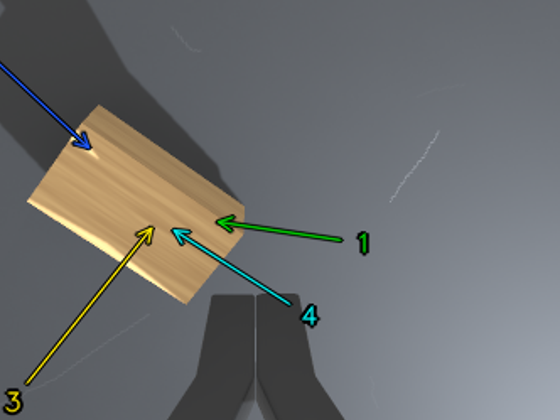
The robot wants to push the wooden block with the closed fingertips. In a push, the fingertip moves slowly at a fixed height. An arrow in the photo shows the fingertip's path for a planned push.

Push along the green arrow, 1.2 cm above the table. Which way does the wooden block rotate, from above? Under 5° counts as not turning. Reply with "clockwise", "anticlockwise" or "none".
none
